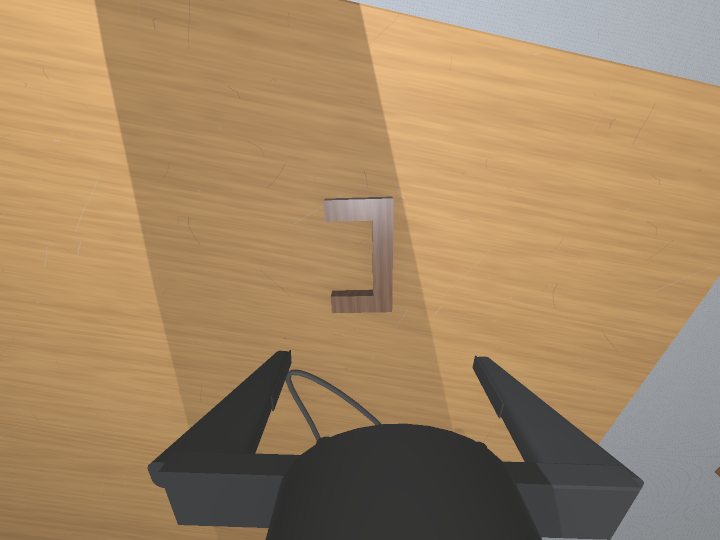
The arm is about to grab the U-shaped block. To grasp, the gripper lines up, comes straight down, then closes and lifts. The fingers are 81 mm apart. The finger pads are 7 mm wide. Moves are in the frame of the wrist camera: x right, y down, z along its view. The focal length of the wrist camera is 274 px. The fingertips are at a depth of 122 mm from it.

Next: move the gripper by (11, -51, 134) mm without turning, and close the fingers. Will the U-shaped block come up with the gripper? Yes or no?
Yes

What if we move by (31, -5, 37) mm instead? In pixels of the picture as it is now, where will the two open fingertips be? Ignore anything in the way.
(360, 327) and (500, 331)

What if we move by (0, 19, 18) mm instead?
(300, 381) and (458, 386)

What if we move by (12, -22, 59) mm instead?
(331, 295) and (454, 298)
